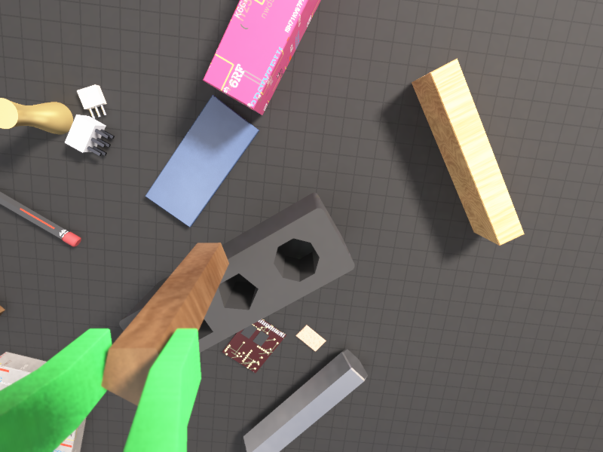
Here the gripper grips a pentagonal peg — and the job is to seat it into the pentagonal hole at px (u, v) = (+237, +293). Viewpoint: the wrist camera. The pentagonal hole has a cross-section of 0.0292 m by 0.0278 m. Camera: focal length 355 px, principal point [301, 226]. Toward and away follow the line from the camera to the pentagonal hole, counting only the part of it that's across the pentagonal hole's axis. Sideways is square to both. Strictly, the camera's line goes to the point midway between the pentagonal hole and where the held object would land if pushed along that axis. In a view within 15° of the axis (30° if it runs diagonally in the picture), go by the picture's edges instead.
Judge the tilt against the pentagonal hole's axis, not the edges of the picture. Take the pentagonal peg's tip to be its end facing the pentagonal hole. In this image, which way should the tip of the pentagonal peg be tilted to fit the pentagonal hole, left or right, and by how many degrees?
Right, 1.8 degrees
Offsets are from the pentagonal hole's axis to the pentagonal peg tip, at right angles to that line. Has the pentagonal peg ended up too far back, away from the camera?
No
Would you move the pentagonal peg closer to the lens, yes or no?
No
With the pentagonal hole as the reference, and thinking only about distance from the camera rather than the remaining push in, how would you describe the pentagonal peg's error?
Closer to the camera than the target
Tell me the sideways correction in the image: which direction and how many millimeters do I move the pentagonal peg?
Right, 28.3 mm
